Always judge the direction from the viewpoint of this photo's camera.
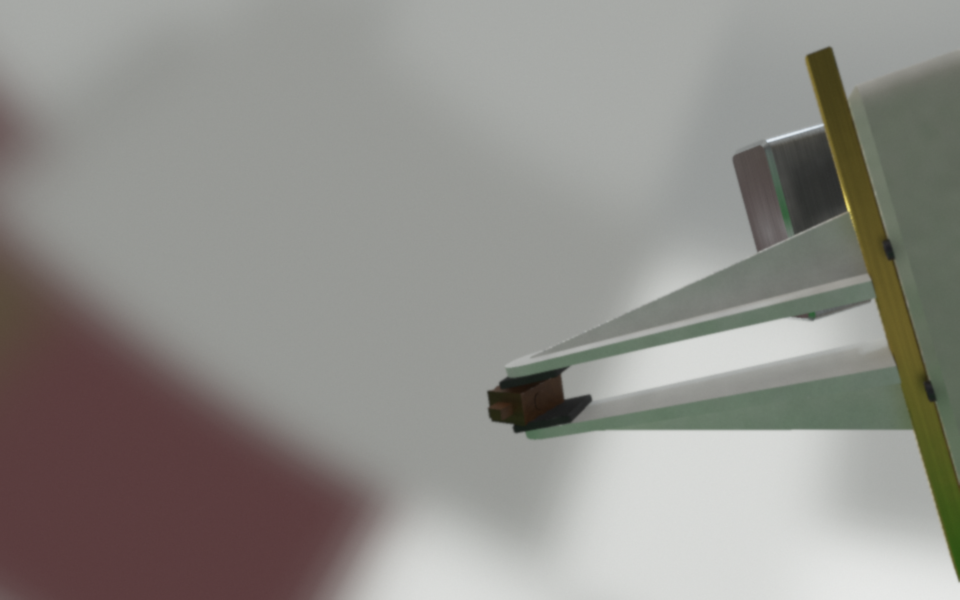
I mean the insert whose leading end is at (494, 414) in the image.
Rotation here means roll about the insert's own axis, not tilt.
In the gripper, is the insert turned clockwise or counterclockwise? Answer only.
clockwise
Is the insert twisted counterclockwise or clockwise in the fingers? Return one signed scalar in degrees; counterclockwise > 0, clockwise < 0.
-12
